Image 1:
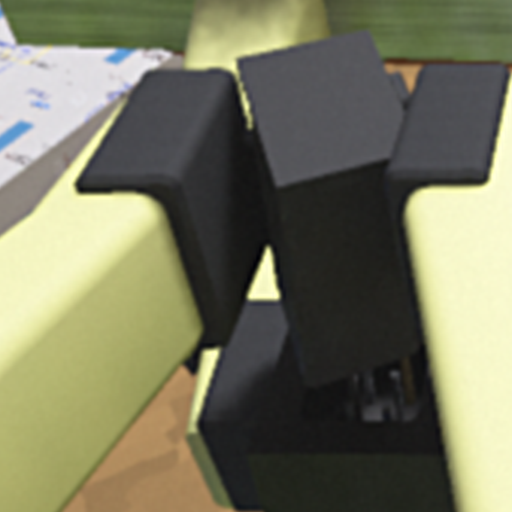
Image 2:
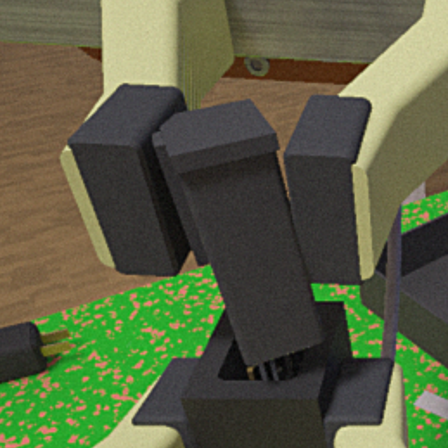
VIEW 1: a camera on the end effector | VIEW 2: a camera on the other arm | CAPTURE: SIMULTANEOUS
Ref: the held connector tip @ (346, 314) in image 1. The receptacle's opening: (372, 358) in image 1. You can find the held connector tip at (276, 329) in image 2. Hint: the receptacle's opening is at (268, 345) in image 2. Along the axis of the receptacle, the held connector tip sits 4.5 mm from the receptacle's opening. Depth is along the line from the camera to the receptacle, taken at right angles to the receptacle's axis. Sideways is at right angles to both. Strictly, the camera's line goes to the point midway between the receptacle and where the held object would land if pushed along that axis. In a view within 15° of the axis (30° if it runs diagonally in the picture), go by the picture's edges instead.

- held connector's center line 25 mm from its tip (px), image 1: (329, 140)
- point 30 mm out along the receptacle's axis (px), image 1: (335, 134)
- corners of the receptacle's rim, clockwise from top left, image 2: (244, 315), (316, 315), (296, 380), (214, 380)
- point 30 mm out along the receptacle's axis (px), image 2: (218, 157)
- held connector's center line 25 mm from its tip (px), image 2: (224, 161)
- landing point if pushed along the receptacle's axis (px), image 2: (282, 353)
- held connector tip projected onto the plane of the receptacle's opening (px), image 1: (351, 344)

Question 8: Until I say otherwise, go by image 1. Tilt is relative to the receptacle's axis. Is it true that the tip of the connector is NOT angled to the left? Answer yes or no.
no

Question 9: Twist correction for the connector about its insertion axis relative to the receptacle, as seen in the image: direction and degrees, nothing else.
clockwise 27°

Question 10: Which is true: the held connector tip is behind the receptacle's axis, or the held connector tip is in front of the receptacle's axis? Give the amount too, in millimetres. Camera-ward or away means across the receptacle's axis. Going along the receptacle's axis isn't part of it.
behind, 2.4 mm

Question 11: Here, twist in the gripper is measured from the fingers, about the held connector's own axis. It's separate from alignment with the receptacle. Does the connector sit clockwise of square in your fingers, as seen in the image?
No

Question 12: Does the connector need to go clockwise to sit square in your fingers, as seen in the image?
Yes

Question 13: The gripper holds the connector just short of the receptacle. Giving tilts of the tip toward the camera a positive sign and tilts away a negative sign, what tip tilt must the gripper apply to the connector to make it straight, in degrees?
+5°

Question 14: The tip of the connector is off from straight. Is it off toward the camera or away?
away

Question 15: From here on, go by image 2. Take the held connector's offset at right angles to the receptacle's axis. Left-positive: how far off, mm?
-1.6 mm

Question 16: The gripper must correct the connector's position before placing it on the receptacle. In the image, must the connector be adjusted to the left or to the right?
To the left

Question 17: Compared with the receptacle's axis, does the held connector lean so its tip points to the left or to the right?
right
